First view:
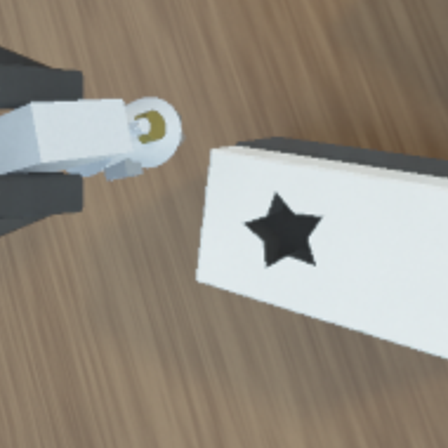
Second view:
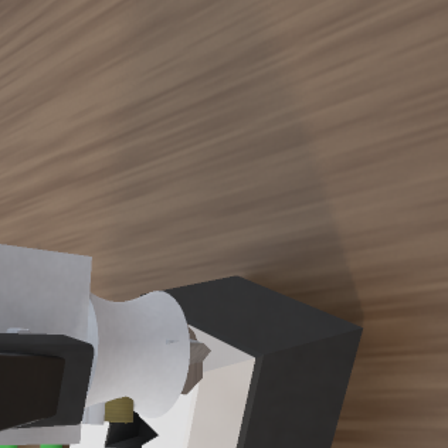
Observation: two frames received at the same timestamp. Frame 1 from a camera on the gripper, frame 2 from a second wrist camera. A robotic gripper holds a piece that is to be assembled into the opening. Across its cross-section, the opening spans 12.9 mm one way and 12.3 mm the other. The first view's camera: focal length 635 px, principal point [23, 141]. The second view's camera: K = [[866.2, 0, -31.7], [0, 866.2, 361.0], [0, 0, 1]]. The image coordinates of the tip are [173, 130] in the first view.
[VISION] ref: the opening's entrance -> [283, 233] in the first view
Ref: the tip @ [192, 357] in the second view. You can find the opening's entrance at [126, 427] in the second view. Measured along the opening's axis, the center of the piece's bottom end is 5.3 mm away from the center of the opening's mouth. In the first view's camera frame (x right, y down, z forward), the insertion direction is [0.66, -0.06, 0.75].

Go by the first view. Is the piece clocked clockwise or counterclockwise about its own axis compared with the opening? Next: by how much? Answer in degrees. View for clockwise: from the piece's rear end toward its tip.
counterclockwise, 20°
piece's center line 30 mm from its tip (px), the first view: [38, 143]
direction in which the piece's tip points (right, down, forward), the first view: [0.81, -0.08, 0.58]
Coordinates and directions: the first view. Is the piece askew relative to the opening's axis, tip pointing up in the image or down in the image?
down
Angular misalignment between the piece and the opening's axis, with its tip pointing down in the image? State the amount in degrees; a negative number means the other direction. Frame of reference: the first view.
2
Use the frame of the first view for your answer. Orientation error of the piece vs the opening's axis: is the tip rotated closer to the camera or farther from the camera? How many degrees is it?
closer, 13°
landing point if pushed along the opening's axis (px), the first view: [187, 129]
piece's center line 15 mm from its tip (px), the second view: [104, 351]
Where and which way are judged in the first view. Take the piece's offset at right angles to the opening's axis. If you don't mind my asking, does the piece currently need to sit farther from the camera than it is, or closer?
closer
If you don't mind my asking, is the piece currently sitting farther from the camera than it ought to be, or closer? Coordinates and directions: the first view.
farther
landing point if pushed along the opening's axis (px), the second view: [221, 349]
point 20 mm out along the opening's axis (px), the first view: [234, 255]
